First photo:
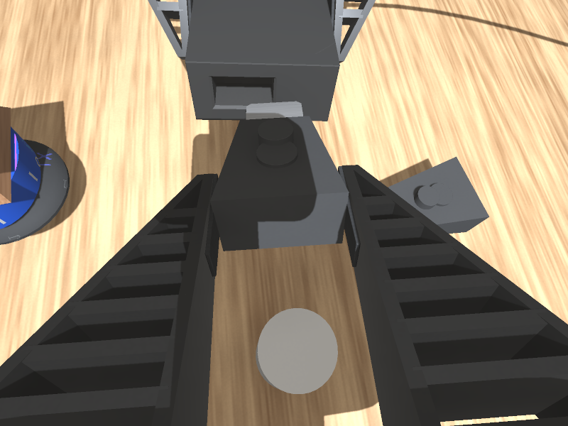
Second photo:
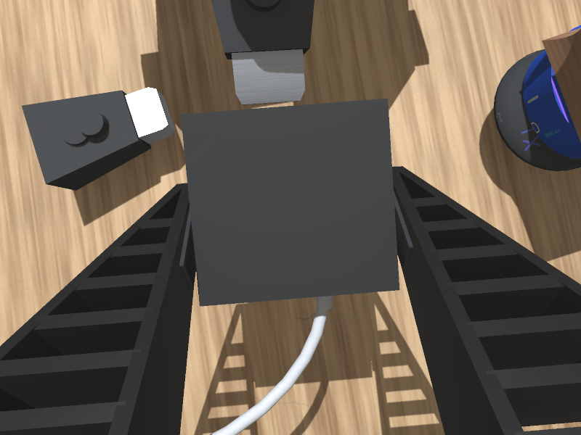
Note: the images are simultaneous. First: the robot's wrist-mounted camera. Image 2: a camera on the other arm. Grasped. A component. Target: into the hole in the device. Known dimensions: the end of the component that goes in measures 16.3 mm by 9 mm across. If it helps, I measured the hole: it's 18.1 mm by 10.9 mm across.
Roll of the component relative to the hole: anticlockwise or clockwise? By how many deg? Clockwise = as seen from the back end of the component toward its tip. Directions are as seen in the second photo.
anticlockwise, 5°
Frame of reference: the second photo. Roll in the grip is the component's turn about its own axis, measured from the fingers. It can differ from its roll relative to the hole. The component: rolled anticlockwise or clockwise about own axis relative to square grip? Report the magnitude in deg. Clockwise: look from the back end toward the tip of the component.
0°
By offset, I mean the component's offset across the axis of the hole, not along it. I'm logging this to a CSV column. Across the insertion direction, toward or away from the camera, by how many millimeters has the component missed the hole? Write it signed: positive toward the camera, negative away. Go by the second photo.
-4
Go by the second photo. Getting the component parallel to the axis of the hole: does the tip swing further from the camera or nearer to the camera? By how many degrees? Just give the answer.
nearer, 12°
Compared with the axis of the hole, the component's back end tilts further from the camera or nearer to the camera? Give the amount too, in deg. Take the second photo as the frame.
nearer, 12°
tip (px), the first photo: (274, 113)
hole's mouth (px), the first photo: (243, 93)
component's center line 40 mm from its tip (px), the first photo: (280, 207)
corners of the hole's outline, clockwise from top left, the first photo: (211, 78), (274, 79), (272, 107), (215, 106)
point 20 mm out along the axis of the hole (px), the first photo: (243, 144)
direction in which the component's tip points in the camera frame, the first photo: [-0.06, -0.73, 0.68]
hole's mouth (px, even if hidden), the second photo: (310, 113)
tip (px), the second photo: (270, 102)
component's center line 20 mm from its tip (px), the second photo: (263, 13)
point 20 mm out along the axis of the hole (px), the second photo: (303, 27)
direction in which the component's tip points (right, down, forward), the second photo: [0.07, 0.96, 0.27]
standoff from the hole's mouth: 4 mm
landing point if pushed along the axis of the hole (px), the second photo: (272, 119)
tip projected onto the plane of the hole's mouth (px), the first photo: (273, 104)
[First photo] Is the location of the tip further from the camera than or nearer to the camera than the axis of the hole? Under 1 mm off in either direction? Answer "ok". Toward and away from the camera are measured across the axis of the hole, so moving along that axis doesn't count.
further
